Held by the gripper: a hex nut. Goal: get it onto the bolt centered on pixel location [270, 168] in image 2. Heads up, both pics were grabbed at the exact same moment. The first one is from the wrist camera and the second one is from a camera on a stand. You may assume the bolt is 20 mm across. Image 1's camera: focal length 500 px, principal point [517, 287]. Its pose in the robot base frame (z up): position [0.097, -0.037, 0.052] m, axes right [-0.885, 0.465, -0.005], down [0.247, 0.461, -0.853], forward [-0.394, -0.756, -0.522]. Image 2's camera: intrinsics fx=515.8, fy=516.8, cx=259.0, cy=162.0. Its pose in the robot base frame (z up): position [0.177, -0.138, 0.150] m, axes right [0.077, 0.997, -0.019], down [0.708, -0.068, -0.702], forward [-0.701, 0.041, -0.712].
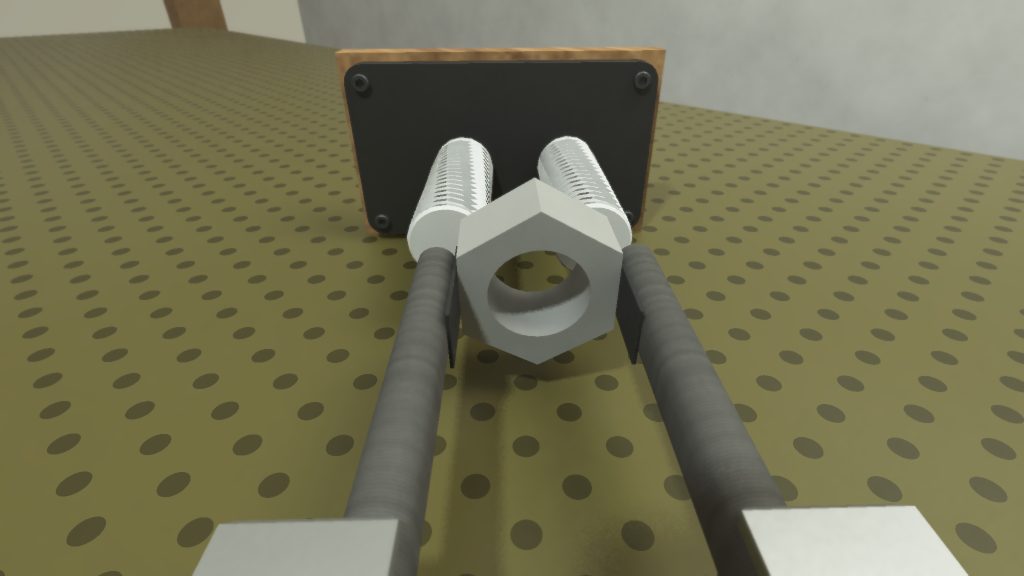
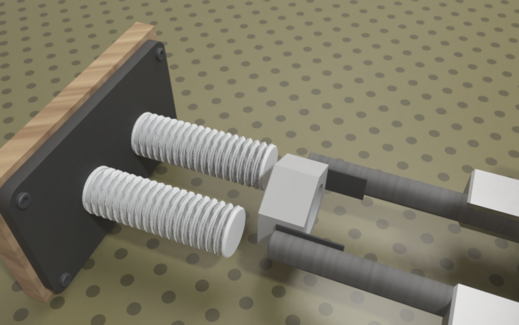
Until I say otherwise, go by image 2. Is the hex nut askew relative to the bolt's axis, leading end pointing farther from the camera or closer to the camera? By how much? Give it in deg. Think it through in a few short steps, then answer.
If it were straight, the hex nut would be seen about 77° from end-on
It's seen about 79° from end-on
Its tail end leans 79 - 77 = 2° farther from the camera, so its leading end points closer to the camera
=> 2° closer

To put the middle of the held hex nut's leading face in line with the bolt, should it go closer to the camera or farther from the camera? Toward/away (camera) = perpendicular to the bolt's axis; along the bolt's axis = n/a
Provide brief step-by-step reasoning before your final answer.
Image 2: leading end at [272, 197], bolt at [270, 168]
Image 1: leading end at [533, 254], bolt at [592, 242]
Let g be the gap along the axis, d the offset away from image 2's camera, and s the offset downward in image 2
s ≈ 10.9 mm
In image 2 it looks 3.8 mm out along the axis: 0.97 g + 0.25 d - 0.01 s = 3.8
In image 1 it looks -2.0 mm out along the axis: 0.47 g + 0.83 d + 0.29 s = -2.0
Solving: g = 6.6 mm, d = -10.0 mm
=> farther

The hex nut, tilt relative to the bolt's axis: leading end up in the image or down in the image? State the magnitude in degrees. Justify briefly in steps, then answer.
Leading end at [272, 197]
10 mm back along its center line: [297, 204]
If it were straight, that would be at [296, 204]
The difference has a component of 0.2 px down in the image
At about 2.63 px/mm, that's 0.2 / 2.63 = 0.1 mm
Its tail end leans asin(0.1 / 10) = 1° that way, so its leading end points up in the image
=> 1° up

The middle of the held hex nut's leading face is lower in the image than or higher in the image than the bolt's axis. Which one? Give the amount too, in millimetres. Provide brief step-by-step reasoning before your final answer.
Leading end at [272, 197], bolt at [270, 168]
Gap along the axis ≈ 6.6 mm
Pushed straight on, it lands at [256, 192]
Its miss has a component of 27.4 px down in the image
Scale that way ≈ 2.51 px/mm
Offset = 27.4 / 2.51 = 10.9 mm
=> 10.9 mm lower
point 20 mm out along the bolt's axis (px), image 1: [607, 285]
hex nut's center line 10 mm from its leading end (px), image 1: [536, 277]
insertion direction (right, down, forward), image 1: [-0.03, -0.52, 0.85]
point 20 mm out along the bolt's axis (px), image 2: [317, 181]
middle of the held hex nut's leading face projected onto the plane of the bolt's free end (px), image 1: [531, 241]

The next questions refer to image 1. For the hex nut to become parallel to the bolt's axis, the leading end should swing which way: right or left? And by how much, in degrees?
0°
